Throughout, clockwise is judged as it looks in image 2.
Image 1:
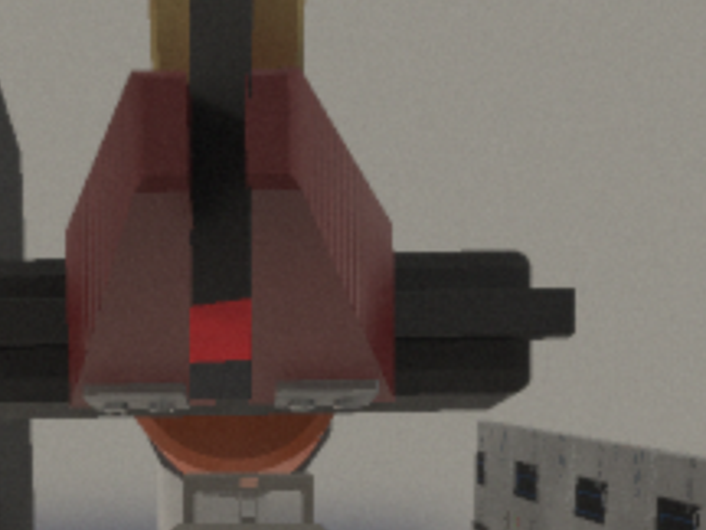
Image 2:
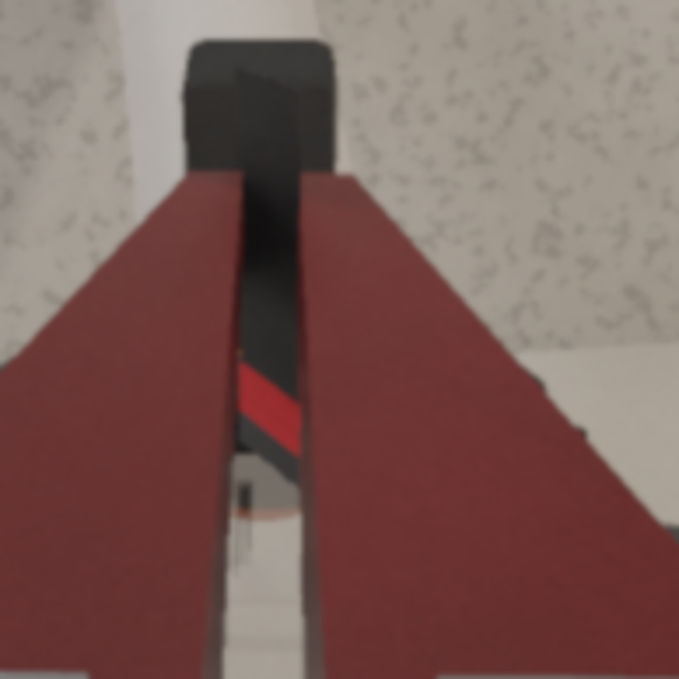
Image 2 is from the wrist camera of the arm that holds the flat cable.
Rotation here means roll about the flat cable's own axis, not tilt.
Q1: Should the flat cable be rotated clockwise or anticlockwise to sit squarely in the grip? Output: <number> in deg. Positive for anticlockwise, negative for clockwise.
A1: -31
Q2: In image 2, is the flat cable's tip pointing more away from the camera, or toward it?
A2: Away
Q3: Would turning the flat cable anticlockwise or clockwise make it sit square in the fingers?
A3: Clockwise
